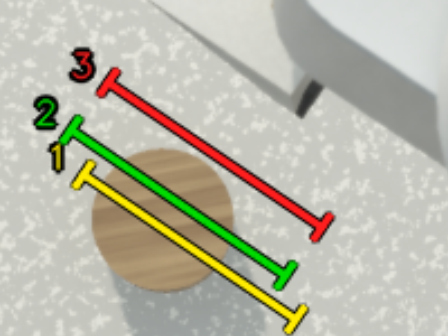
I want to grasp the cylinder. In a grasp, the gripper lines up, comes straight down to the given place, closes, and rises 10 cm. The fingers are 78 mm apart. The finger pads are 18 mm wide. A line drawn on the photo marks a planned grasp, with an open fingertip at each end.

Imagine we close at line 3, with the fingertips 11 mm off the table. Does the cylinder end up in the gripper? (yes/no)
no
